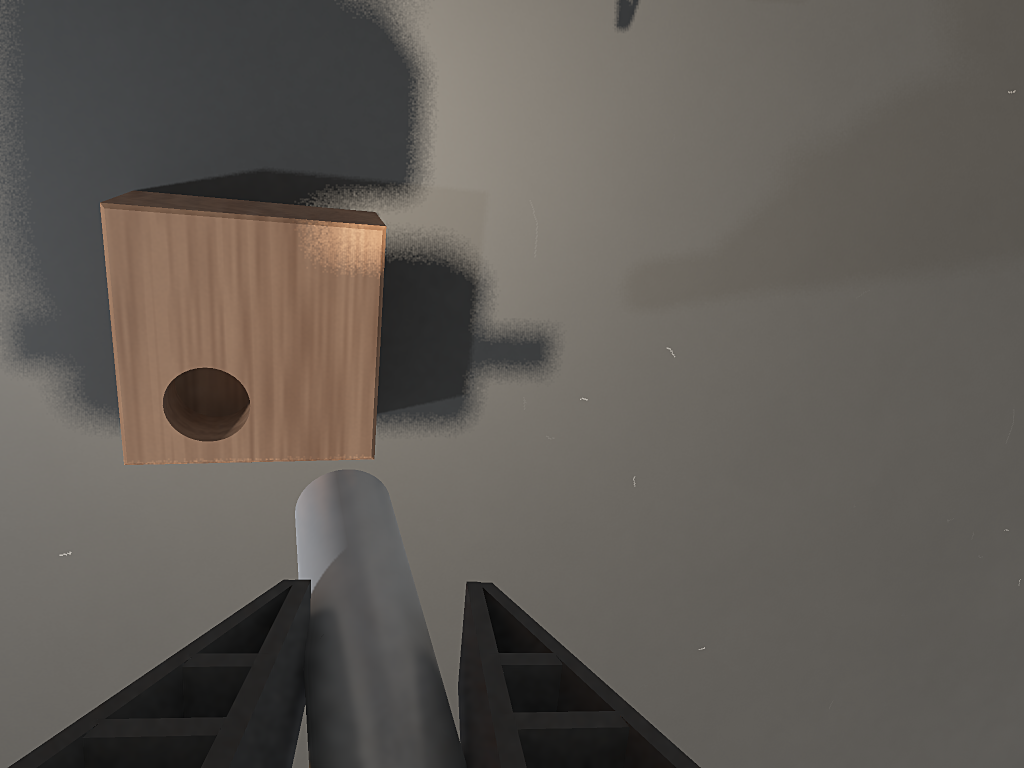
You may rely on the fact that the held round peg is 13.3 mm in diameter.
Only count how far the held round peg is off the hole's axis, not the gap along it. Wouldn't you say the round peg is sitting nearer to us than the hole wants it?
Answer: Yes
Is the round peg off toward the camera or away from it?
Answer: toward
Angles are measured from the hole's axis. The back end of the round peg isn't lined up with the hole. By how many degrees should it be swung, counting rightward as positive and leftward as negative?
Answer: -3°
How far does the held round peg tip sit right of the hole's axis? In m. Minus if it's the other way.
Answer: 0.0235
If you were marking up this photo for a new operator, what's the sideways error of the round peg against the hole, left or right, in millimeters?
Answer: Right, 23.5 mm
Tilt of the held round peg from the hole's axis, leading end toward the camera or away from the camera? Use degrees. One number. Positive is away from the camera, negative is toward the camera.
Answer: -2
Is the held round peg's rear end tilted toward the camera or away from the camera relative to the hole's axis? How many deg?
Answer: Away, 2°
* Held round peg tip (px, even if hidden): (343, 506)
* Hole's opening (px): (207, 405)
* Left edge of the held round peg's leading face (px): (301, 504)
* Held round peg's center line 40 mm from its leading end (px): (385, 752)
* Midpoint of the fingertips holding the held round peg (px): (387, 634)
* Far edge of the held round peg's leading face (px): (336, 539)
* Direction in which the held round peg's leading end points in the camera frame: [-0.32, -0.40, 0.86]
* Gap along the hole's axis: 0.0485 m
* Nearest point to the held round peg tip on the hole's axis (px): (156, 542)
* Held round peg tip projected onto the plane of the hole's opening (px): (332, 386)
